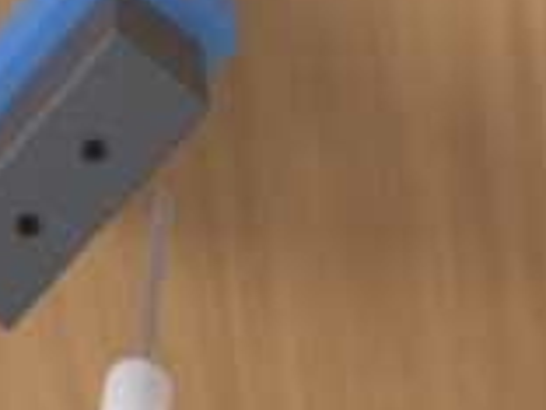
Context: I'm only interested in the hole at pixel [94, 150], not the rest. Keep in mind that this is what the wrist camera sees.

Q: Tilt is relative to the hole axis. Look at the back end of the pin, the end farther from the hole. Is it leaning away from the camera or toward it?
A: Away
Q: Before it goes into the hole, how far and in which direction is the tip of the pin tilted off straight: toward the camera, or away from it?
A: 13.1° toward the camera
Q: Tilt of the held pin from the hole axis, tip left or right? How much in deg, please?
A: Right, 5.5°
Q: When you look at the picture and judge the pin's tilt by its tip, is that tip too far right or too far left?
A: The tip is too far right.
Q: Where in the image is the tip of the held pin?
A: [167, 182]
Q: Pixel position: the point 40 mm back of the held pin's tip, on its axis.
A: [137, 394]
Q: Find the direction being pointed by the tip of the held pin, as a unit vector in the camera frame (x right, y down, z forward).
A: [0.16, -0.49, 0.86]
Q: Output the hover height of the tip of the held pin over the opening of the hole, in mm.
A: 6.6 mm
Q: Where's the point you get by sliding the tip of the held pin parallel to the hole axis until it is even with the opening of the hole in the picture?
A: [166, 164]
